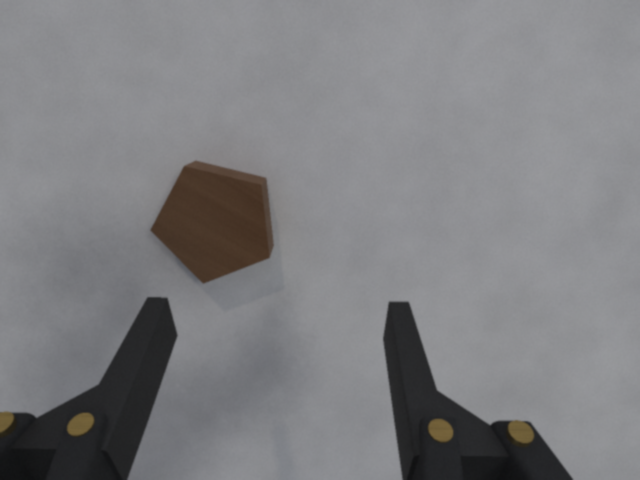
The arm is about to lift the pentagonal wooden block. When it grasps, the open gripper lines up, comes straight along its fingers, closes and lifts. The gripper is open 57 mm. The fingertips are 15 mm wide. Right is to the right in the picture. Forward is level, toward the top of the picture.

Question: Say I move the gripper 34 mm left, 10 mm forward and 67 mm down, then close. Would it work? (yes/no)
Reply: yes

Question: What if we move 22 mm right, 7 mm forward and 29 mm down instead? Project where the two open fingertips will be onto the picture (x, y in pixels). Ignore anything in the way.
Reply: (266, 257) and (440, 260)

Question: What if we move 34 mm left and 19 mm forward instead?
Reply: (30, 248) and (254, 252)

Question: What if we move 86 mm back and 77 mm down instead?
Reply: (240, 402) and (355, 404)

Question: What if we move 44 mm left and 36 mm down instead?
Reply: (81, 268) and (245, 271)

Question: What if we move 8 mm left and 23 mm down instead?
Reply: (172, 283) and (351, 287)

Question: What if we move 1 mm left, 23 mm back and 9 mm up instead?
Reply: (168, 411) and (383, 415)
